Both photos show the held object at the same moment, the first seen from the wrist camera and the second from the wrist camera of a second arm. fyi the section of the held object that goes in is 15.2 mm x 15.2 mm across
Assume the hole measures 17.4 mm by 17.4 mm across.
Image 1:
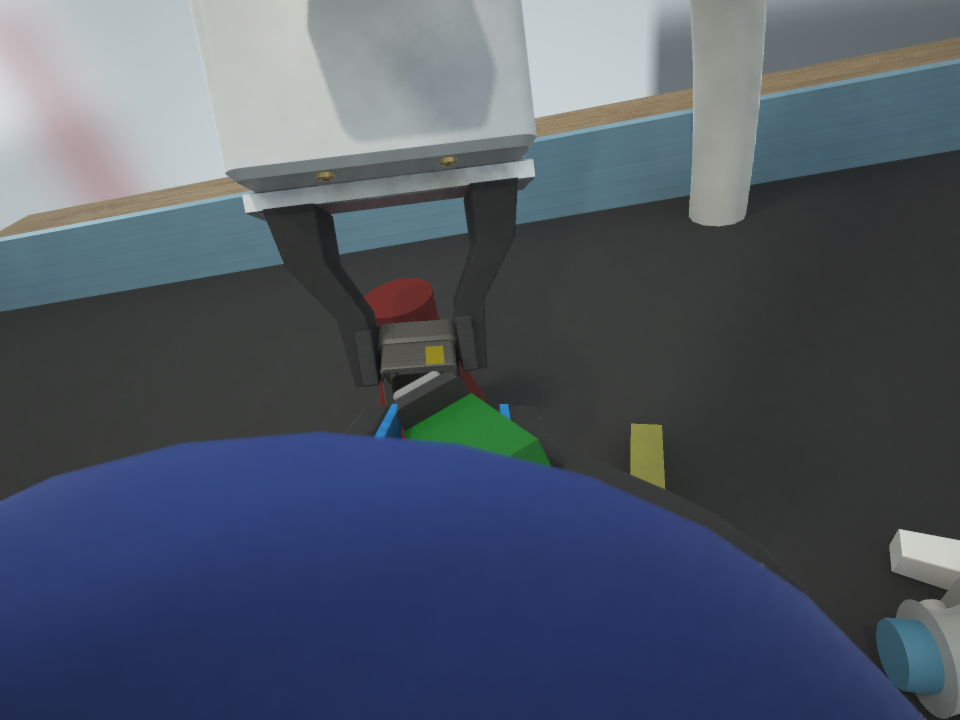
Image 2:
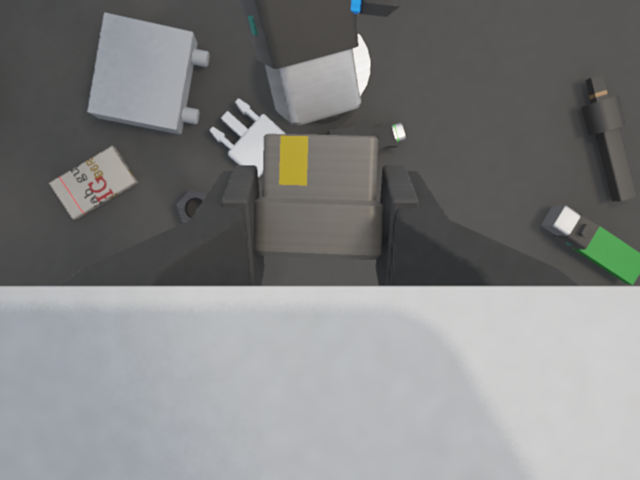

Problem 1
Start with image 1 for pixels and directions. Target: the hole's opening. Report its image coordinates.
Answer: (421, 395)

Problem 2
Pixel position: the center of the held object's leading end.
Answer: (425, 402)

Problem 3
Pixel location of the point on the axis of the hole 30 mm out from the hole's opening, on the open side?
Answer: (423, 468)

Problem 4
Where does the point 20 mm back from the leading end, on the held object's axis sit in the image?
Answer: (439, 418)

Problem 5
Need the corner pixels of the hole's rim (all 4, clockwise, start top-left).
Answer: (389, 375), (448, 370), (451, 414), (396, 418)

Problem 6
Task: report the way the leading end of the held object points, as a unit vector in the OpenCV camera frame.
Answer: [-0.28, -0.12, 0.95]

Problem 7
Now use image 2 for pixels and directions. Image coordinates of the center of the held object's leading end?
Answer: (317, 109)

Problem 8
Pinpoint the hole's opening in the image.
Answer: (323, 142)

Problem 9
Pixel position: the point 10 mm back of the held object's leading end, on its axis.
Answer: (307, 60)

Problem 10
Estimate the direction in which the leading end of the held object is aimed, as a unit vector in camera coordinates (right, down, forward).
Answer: [0.19, 0.85, 0.50]

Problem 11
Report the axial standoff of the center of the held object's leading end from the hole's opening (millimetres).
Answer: 6.5

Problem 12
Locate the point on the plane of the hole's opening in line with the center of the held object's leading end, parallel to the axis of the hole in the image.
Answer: (316, 140)

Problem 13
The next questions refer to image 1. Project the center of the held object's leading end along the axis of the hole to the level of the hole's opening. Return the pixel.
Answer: (425, 389)

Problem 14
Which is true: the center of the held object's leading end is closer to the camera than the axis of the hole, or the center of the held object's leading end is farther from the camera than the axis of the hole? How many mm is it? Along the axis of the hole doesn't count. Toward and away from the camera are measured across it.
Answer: 2.5 mm closer

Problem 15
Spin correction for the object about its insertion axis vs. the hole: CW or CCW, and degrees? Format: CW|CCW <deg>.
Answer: CW 20

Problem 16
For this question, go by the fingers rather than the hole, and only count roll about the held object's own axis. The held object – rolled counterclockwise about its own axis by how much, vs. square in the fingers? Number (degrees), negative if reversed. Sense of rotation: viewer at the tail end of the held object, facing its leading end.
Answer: 27

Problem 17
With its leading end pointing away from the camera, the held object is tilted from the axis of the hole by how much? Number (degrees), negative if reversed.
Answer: 28

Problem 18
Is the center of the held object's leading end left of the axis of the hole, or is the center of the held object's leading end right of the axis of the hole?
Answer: right

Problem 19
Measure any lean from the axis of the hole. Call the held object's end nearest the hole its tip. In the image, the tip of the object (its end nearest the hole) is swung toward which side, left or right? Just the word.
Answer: left

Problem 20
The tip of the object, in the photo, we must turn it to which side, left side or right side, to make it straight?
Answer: right

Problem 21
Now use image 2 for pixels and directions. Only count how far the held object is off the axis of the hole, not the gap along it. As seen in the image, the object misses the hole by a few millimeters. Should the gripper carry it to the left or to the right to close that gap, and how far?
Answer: To the right, 1.5 mm

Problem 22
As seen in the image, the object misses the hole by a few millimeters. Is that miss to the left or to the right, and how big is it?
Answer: To the left, 1.5 mm
